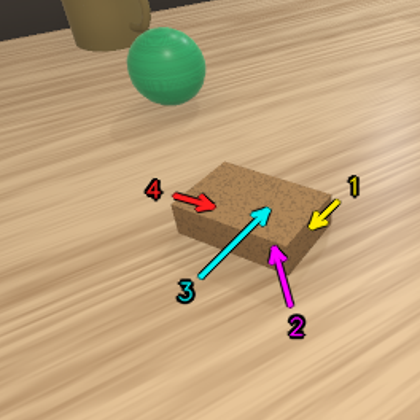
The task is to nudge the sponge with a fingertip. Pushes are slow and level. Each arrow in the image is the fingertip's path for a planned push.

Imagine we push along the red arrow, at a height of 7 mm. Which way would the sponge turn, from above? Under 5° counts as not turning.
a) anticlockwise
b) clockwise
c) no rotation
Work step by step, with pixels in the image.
The push goes from (175, 195) to (212, 206).
In the image, it goes mostly right.
The center of mass is at (254, 213). Projected to the push's height, it's at (254, 219).
The push's line passes through the center of mass.
Pushing right, through the center of mass, slides it with almost no turn.
Answer: c
